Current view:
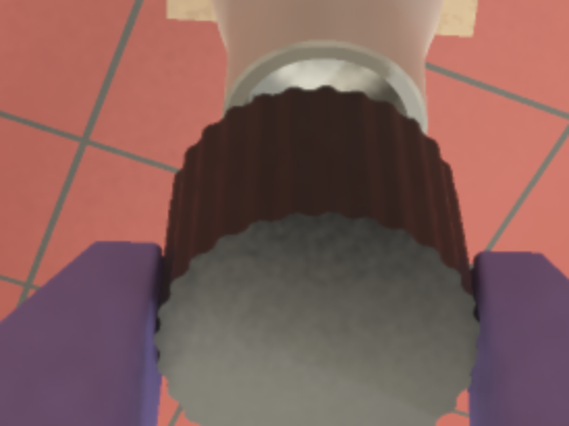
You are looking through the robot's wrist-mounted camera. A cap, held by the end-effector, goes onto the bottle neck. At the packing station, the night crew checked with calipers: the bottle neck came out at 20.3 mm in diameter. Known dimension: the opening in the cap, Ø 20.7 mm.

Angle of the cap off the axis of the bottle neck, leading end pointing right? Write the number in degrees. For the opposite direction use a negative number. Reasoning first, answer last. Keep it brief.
Leading end at (314, 212)
20 mm back along its center line: (318, 347)
If it were straight, that would be at (309, 371)
The difference has a component of 8.2 px right
At about 12.18 px/mm, that's 8.2 / 12.18 = 0.7 mm
Its rear end leans asin(0.7 / 20) = 2° that way, so its leading end points left
Answer: -2

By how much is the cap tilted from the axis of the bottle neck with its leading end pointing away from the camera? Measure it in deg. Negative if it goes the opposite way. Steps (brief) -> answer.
If it were straight, the cap would be seen about 41° from end-on
It's seen about 33° from end-on
Its rear end leans 41 - 33 = 8° closer to the camera, so its leading end points farther from the camera
Answer: 8

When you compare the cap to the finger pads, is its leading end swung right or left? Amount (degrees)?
Left, 2 degrees

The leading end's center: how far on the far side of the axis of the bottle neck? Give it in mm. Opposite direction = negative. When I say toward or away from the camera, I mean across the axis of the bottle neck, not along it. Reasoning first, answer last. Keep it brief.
Leading end at (314, 212), bottle neck at (324, 128)
Gap along the axis ≈ 11.8 mm
Pushed straight on, it lands at (316, 133)
Its miss has a component of 4.8 px farther from the camera
Scale that way ≈ 8.08 px/mm
Offset = 4.8 / 8.08 = 0.6 mm
Answer: 0.6

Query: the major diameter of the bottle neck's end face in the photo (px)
198 px

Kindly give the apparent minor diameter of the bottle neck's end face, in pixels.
156 px

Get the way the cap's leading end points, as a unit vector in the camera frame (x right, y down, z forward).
[-0.03, -0.58, 0.81]

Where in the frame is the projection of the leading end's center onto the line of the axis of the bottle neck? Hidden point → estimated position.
(322, 207)
